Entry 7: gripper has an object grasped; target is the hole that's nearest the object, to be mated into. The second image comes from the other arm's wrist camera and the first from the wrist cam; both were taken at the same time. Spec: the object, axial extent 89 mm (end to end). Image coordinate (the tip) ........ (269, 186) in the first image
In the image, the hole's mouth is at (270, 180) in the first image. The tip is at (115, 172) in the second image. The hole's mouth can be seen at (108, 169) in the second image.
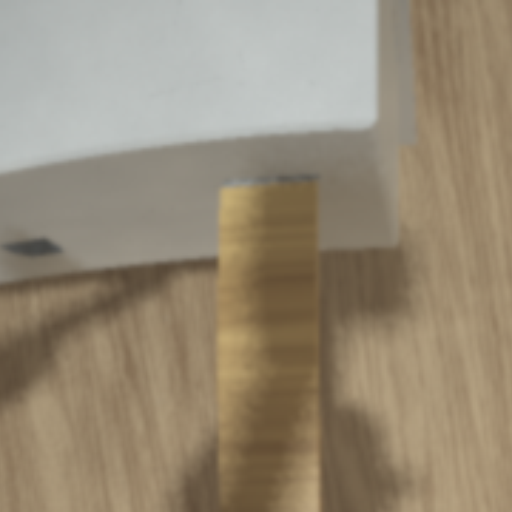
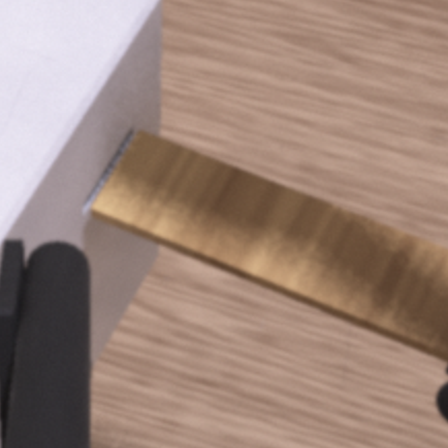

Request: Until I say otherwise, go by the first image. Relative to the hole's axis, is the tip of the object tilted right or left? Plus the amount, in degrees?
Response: 0°
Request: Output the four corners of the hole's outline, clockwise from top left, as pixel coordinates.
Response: (220, 181), (318, 174), (320, 179), (224, 186)
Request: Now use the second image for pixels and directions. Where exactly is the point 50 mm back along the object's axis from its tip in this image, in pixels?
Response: (386, 280)
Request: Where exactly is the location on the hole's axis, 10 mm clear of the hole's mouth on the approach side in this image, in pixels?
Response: (160, 189)
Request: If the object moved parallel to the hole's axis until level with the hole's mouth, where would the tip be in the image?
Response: (108, 169)
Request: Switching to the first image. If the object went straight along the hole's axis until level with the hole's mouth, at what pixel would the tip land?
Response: (269, 180)
